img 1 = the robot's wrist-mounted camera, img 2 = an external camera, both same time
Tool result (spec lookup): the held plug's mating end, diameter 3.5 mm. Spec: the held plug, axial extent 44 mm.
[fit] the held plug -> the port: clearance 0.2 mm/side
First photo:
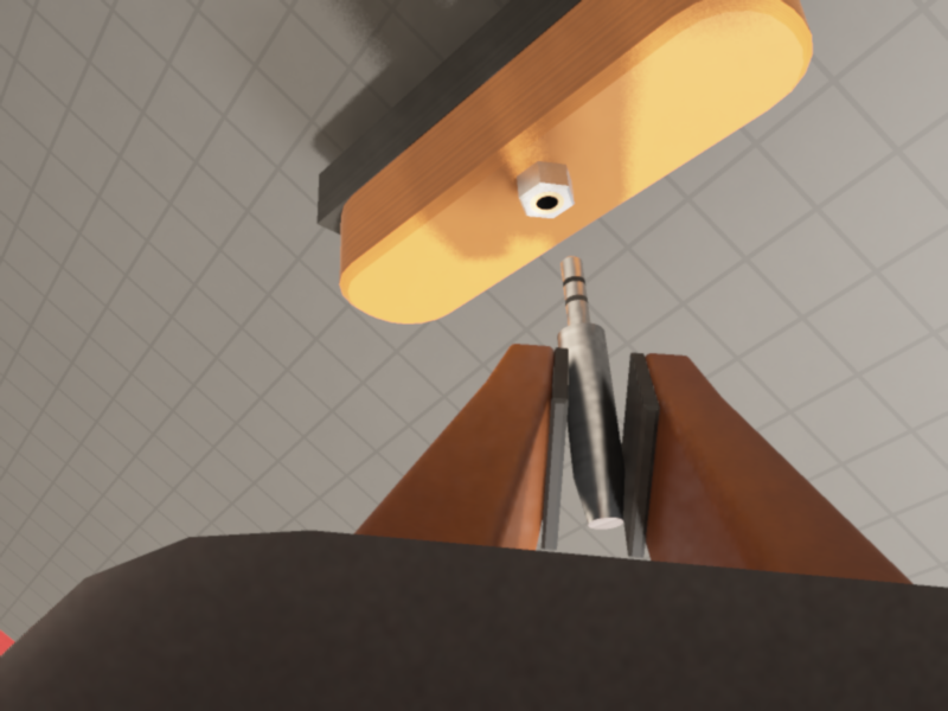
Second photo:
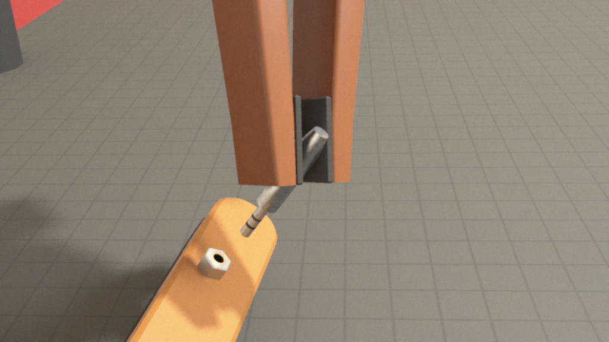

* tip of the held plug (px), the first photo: [571, 260]
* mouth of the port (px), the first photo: [547, 202]
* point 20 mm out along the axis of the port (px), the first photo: [559, 303]
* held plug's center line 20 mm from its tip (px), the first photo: [585, 369]
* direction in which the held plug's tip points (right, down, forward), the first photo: [-0.05, -0.87, 0.49]
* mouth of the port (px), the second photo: [218, 258]
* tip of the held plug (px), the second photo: [244, 234]
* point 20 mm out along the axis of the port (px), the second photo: [250, 216]
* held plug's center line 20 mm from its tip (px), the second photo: [277, 190]
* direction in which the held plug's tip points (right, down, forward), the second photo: [-0.54, 0.70, 0.48]
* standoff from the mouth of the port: 11.9 mm
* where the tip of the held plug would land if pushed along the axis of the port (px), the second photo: [225, 258]
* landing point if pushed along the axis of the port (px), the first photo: [563, 202]
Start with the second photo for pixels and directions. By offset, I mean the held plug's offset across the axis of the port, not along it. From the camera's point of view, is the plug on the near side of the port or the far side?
The far side.
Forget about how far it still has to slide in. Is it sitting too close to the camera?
No
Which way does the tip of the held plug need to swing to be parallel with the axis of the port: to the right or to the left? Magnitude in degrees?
0°
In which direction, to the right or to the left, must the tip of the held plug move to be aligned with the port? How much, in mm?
1.8 mm left
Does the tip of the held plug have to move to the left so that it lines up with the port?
yes
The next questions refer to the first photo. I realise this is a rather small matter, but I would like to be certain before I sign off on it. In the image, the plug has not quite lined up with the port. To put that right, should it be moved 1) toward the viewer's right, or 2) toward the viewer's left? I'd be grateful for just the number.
2
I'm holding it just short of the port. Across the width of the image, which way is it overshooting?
To the right.
